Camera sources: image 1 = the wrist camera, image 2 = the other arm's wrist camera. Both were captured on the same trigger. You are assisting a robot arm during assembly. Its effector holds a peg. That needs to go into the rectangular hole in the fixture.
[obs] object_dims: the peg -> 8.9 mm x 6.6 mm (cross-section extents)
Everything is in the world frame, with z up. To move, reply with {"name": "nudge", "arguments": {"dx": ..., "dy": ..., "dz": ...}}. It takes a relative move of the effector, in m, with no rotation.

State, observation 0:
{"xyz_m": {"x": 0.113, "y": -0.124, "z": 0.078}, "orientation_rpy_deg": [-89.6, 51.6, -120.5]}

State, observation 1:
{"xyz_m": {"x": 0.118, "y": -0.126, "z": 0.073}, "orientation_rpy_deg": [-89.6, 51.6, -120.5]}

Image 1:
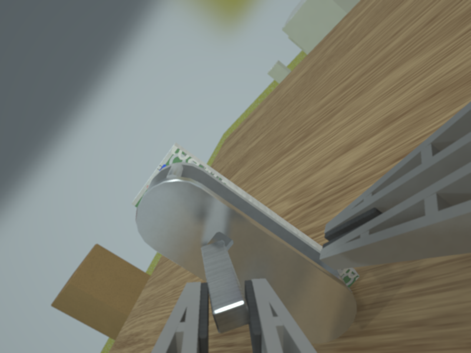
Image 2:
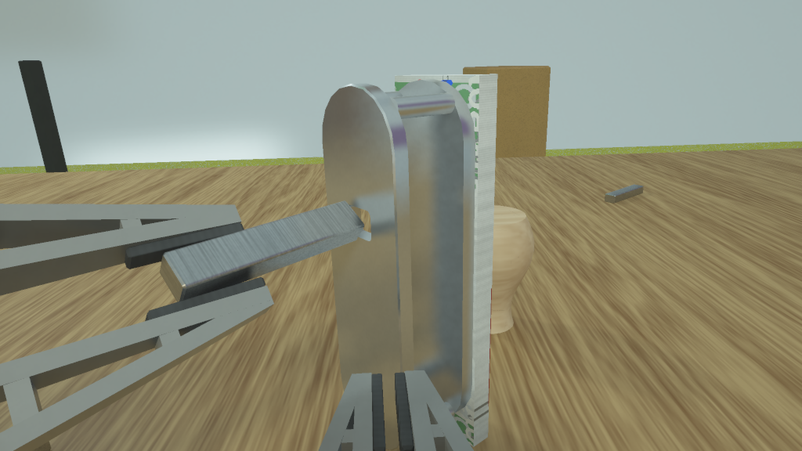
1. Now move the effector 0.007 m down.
{"name": "nudge", "arguments": {"dx": 0.000, "dy": 0.000, "dz": -0.007}}
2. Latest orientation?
[-89.6, 51.6, -120.5]
